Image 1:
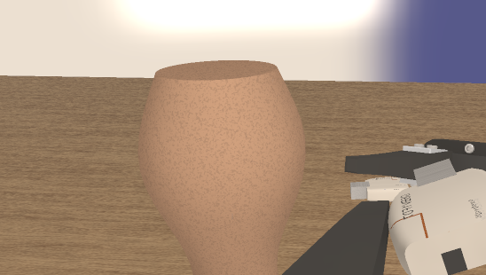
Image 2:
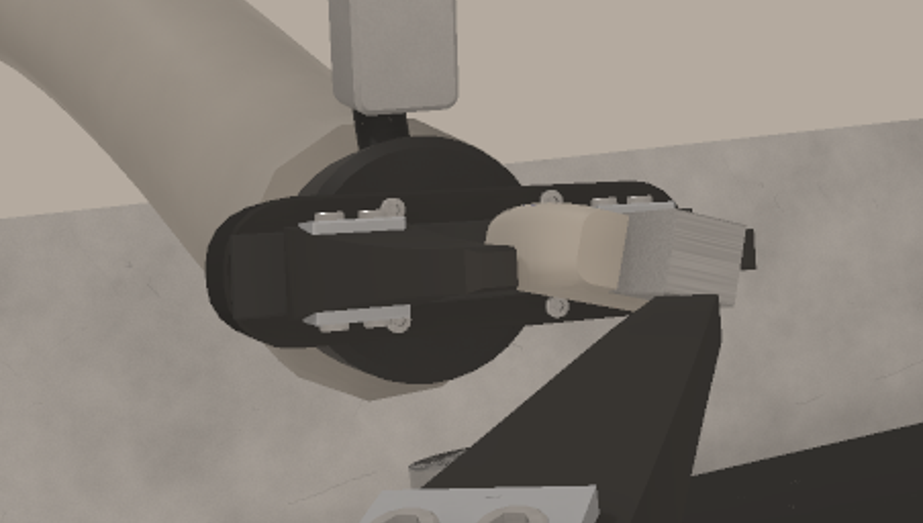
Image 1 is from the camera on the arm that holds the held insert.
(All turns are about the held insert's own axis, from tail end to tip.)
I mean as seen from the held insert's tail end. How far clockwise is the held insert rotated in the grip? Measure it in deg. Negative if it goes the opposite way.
-14

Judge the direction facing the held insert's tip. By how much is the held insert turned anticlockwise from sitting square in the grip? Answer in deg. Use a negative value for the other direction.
-14
